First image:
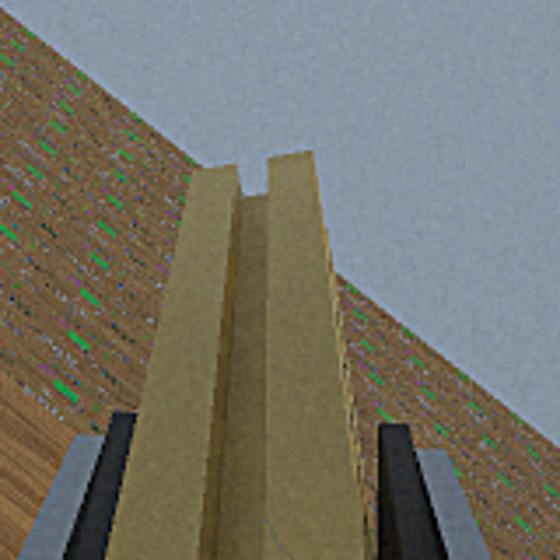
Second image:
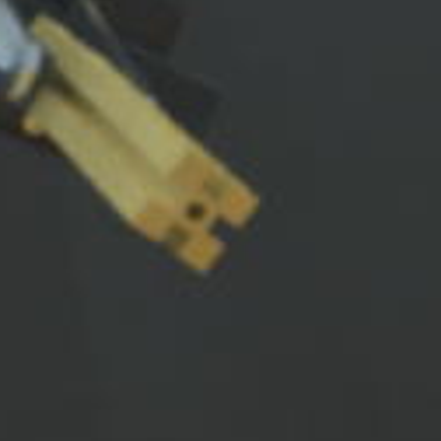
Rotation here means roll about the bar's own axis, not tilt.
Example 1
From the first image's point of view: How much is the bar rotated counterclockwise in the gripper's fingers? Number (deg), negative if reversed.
12
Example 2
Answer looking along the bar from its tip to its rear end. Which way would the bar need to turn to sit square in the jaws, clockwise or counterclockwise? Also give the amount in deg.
Counterclockwise, 12 degrees
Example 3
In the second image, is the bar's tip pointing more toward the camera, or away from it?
Toward
